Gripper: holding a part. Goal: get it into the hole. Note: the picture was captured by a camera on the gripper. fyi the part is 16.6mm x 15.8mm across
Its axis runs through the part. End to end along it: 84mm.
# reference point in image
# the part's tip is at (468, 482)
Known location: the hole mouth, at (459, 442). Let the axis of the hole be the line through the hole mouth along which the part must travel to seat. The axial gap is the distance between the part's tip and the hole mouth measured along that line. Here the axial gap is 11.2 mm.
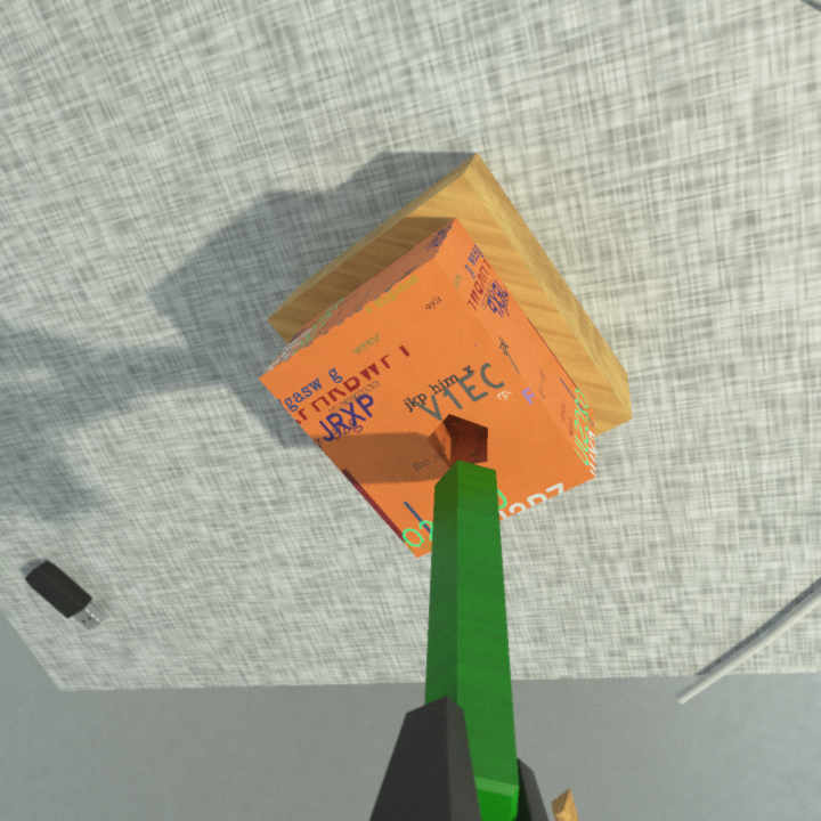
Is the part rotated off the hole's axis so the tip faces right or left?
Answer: Left
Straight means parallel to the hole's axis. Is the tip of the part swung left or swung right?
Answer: It's swung left.
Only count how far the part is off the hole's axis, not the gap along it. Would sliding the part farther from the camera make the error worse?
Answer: Yes
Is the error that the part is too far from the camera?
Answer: Yes
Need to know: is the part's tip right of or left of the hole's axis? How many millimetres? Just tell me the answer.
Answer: Right, 4.7 mm
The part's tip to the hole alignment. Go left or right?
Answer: Left
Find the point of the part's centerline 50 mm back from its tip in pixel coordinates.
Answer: (470, 637)
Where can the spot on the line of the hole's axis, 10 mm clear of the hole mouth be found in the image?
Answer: (454, 463)
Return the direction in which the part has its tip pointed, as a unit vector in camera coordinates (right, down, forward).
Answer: [0.06, -0.54, 0.84]
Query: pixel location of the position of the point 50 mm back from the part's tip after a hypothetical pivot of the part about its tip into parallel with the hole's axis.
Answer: (433, 628)
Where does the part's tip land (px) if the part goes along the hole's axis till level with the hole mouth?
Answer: (473, 458)
